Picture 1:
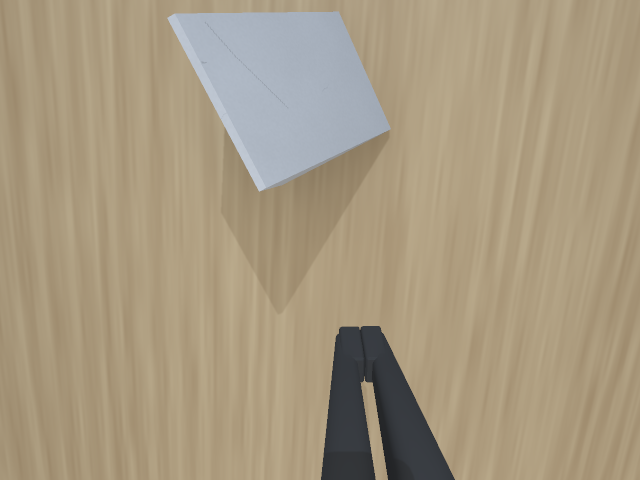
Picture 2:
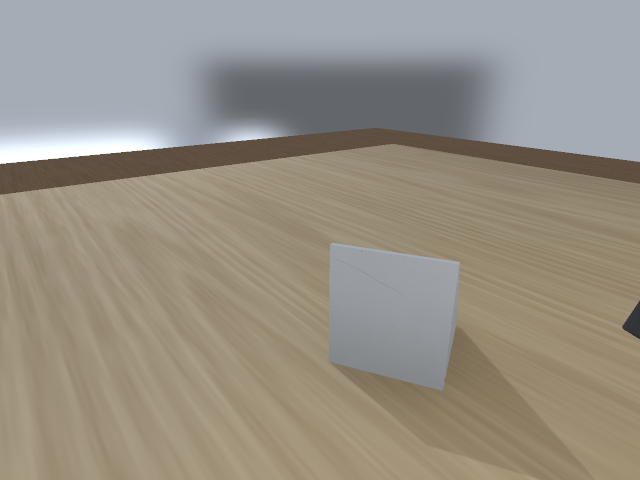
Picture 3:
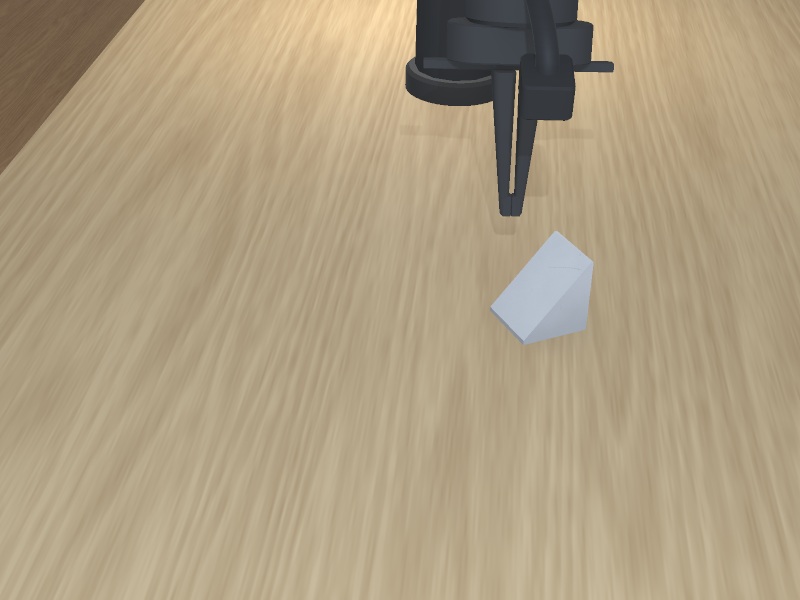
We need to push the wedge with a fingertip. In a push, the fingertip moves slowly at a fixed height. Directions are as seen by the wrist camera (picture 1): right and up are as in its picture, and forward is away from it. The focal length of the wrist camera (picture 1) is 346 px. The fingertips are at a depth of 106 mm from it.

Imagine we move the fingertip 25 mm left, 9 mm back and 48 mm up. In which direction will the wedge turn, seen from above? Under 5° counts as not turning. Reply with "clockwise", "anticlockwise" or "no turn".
clockwise

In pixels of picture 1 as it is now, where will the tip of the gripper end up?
(272, 174)

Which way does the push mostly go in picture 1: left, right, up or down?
up
